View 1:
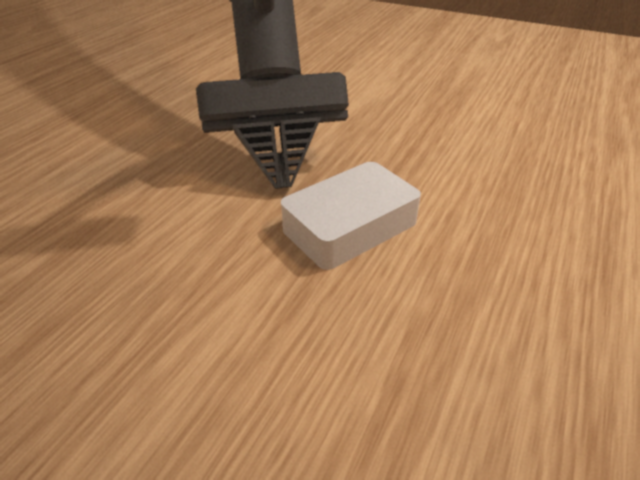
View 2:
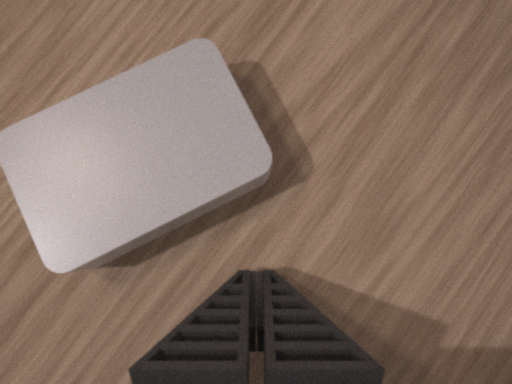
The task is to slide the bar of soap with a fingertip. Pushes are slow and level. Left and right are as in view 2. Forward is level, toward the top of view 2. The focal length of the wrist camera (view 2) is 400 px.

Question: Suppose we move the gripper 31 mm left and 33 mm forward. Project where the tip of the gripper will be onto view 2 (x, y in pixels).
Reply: (174, 190)

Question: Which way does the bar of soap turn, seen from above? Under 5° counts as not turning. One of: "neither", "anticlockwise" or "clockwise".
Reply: neither
